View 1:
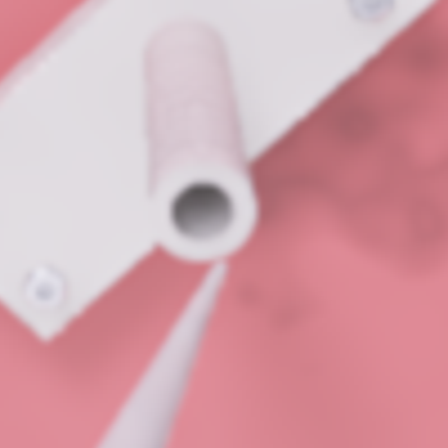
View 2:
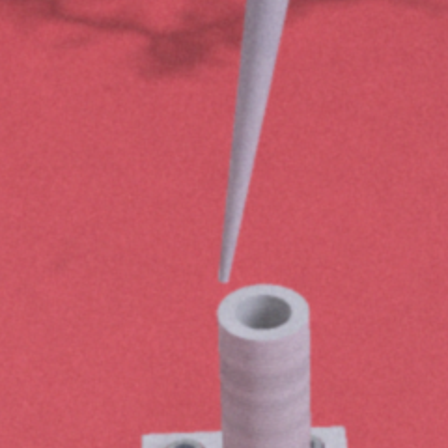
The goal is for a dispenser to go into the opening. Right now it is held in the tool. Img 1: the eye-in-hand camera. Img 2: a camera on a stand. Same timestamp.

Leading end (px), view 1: (221, 266)
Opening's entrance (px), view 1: (202, 211)
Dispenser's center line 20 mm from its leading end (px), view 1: (176, 359)
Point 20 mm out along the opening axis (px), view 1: (212, 302)
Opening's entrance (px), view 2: (263, 312)
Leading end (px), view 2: (223, 280)
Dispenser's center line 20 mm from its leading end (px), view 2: (249, 110)
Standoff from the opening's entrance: 3.2 mm
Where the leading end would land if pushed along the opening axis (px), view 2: (223, 304)
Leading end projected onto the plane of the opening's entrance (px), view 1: (219, 252)
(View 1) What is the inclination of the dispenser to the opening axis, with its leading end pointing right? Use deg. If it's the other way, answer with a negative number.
13
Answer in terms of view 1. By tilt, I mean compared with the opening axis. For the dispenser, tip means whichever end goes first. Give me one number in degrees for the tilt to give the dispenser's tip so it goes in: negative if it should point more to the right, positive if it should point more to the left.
+13°
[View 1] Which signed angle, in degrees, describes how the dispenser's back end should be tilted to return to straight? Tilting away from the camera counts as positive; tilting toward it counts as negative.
+2°
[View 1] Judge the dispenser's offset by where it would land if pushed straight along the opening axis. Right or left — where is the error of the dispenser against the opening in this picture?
Right
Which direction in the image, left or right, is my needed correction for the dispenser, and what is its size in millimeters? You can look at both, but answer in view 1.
Left, 1.2 mm
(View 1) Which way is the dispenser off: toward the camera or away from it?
Away from the camera, 4.4 mm.
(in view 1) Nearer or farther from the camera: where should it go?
nearer
